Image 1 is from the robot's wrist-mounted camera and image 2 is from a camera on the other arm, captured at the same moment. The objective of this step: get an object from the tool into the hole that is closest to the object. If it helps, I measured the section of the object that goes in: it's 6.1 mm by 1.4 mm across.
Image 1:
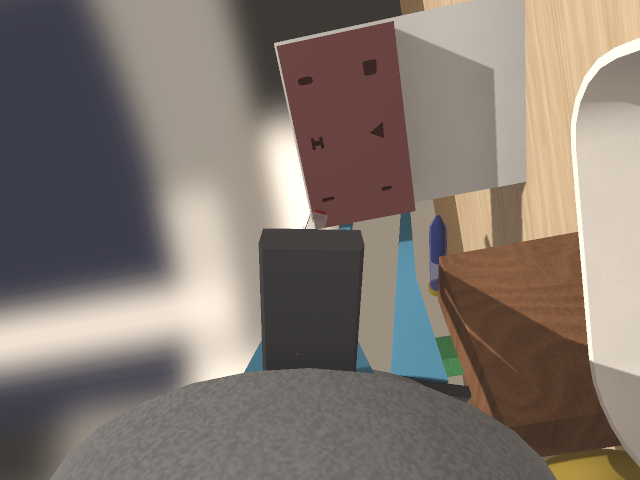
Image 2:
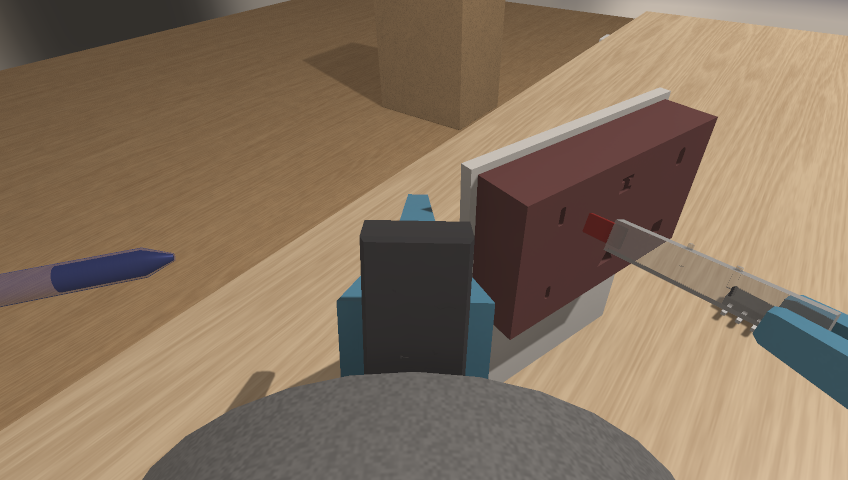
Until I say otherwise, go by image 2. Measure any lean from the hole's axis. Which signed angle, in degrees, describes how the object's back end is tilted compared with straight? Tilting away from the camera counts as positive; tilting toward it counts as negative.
-4°
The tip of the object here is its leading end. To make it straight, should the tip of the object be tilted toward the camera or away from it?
The tip should be tilted 4° toward the camera.
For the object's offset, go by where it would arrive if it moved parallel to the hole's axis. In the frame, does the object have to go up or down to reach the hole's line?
It has to go down in the frame.
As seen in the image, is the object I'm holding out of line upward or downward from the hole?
upward
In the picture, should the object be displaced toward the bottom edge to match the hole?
Yes
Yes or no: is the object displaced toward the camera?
Yes
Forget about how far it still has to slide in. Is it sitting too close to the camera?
Yes
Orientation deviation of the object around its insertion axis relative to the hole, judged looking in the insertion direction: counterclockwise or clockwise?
clockwise
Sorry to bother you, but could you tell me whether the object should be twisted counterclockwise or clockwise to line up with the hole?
Counterclockwise
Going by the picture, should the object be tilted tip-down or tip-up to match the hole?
tip-up
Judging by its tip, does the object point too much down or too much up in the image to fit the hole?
down
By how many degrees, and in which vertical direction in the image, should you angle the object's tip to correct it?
5° up
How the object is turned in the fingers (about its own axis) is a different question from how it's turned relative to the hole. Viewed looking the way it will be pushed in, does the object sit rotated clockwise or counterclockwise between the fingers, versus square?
clockwise
